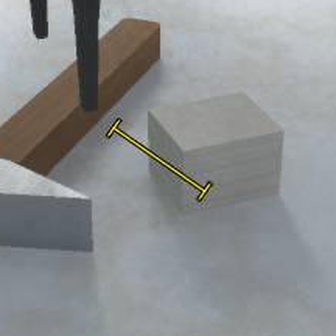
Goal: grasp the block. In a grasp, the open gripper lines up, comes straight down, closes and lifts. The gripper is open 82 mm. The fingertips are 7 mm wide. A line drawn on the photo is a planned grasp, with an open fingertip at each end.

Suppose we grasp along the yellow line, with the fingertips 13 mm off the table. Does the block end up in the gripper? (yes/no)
no
